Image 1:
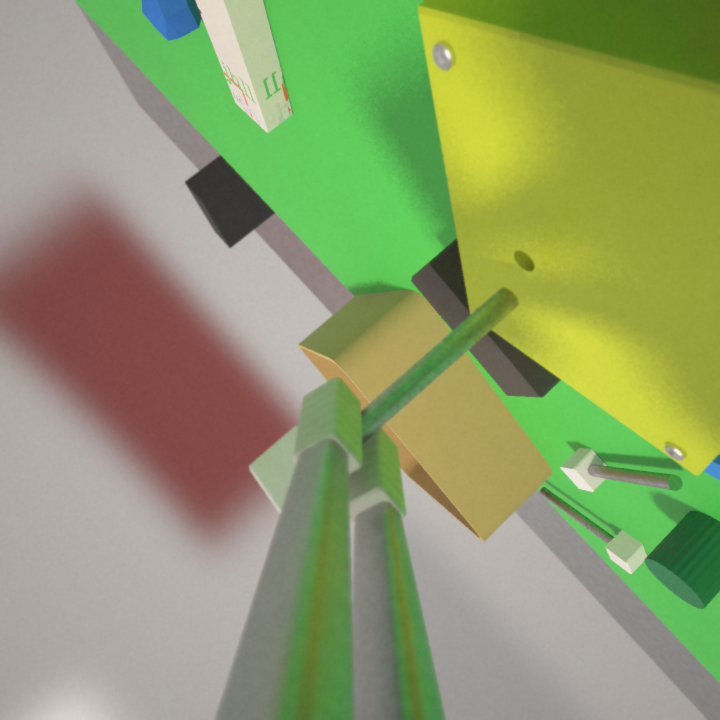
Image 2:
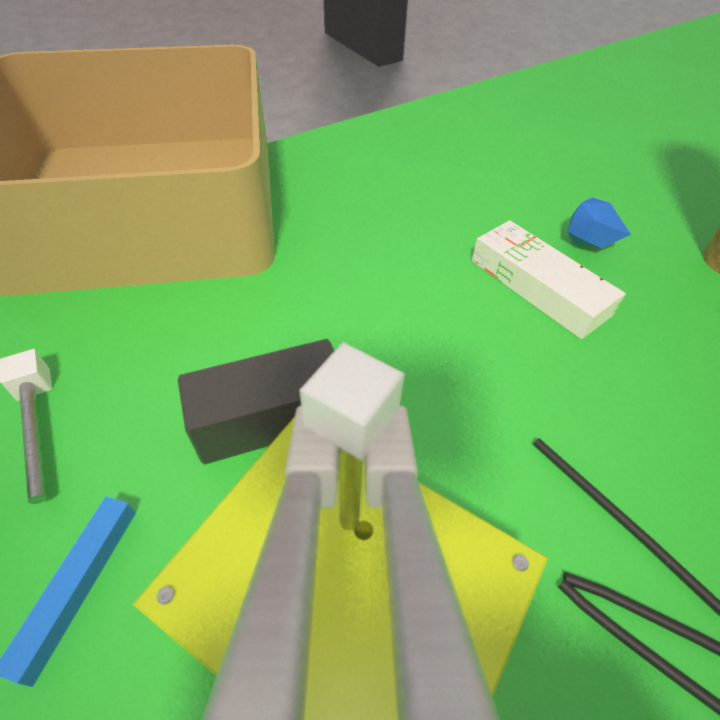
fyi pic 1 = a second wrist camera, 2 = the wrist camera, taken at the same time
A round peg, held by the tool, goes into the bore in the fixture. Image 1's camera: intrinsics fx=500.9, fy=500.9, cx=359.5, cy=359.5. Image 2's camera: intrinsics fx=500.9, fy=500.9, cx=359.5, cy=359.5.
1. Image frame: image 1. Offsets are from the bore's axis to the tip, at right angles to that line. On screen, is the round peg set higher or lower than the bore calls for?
lower
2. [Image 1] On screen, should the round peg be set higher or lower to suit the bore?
higher
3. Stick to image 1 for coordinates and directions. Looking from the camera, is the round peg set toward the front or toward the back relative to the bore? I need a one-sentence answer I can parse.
It is set toward the back.
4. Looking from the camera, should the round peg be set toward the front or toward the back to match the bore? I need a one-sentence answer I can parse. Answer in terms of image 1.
It should be set toward the front.
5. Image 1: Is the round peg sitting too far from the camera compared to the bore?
Yes
